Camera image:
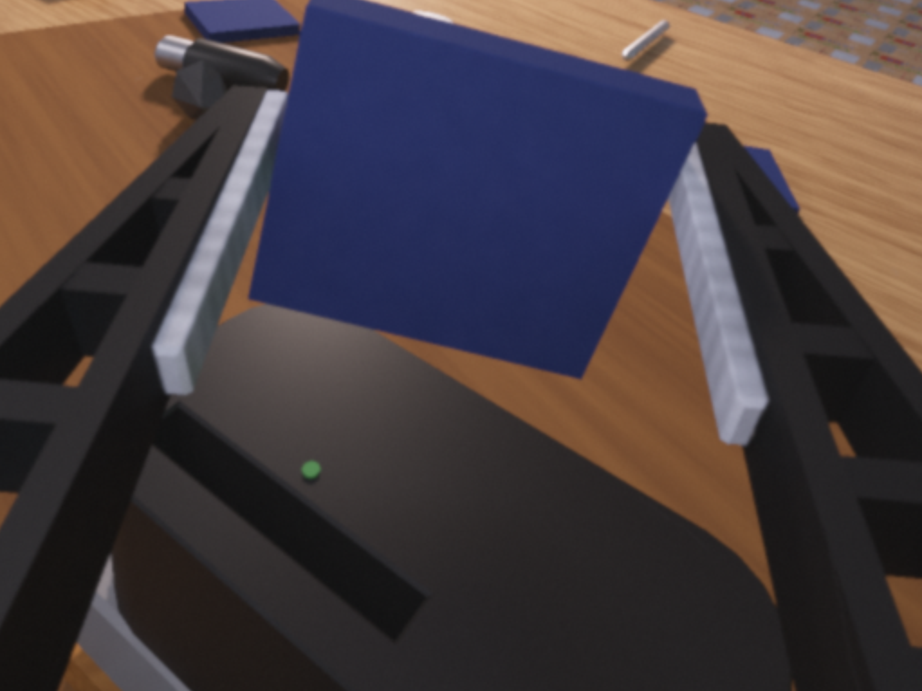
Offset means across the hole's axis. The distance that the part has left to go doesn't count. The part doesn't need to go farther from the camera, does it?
No, it doesn't.
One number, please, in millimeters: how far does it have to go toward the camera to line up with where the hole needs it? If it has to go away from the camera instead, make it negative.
+8.6 mm
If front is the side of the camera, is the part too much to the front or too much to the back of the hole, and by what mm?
Too much to the back, 8.6 mm.
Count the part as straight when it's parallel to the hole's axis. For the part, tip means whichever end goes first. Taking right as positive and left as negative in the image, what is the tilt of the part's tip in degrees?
-8°
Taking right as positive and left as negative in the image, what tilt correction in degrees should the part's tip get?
8°
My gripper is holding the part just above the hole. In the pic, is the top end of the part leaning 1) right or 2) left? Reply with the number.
1
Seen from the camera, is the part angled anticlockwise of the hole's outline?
Yes
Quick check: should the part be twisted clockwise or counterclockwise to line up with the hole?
clockwise
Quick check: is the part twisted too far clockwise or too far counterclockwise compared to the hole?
counterclockwise
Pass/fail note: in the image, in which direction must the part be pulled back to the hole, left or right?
Left
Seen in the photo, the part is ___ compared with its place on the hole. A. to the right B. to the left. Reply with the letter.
A
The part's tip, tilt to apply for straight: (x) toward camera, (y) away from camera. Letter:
x
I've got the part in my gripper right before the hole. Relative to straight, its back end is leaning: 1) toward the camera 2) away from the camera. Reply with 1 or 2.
1
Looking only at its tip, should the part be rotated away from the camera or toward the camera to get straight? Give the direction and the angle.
Toward the camera, 3°
